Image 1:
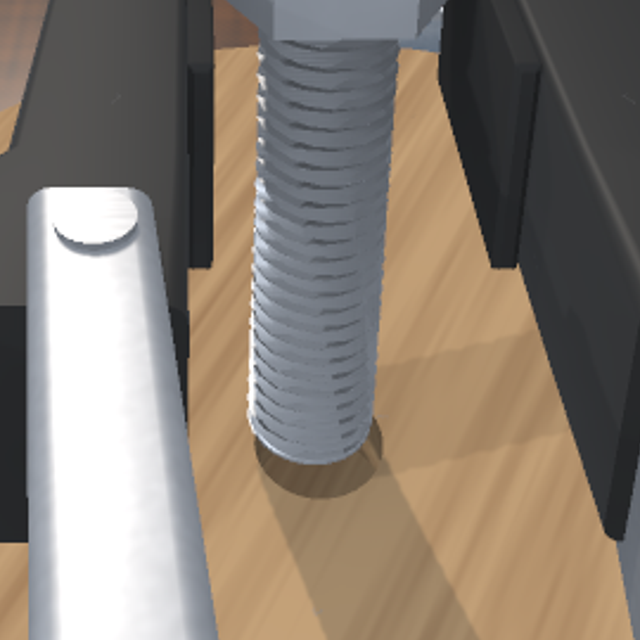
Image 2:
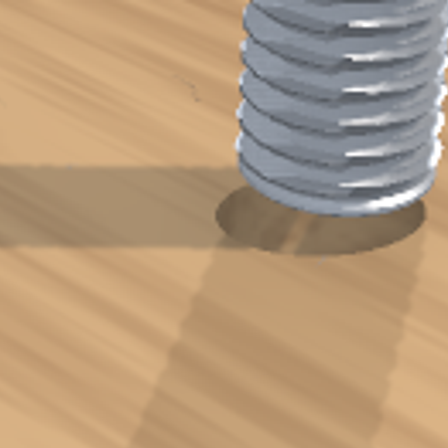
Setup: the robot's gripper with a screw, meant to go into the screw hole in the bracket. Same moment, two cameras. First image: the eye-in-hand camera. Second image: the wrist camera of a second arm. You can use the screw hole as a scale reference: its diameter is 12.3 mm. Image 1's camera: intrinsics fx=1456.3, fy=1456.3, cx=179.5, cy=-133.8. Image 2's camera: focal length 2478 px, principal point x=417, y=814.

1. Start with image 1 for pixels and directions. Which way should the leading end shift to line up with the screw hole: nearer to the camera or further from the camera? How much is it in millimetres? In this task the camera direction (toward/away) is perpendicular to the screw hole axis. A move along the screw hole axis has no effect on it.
0.7 mm nearer

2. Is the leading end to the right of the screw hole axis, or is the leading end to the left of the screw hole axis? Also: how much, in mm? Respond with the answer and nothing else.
0.8 mm left

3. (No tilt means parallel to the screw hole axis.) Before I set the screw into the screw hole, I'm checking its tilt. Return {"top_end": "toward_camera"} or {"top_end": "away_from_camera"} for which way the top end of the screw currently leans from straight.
{"top_end": "away_from_camera"}

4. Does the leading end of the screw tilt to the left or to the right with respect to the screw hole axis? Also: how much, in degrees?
3 deg left

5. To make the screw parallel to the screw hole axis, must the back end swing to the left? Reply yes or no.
Yes

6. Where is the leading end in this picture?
x=309, y=419

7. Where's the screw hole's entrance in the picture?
x=318, y=441

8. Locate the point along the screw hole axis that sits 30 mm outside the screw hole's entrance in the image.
x=316, y=216

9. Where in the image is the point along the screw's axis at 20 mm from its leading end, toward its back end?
x=318, y=253

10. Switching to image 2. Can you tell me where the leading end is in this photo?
x=336, y=170

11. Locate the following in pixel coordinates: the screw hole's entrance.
x=321, y=212

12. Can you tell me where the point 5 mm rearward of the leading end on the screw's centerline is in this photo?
x=342, y=90

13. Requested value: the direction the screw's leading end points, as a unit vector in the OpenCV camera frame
[-0.09, 0.74, 0.67]

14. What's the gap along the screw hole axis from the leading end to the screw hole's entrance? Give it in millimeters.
2.4 mm

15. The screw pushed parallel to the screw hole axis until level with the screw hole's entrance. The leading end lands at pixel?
x=337, y=209

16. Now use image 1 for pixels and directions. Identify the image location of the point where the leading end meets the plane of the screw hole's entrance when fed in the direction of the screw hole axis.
x=309, y=435
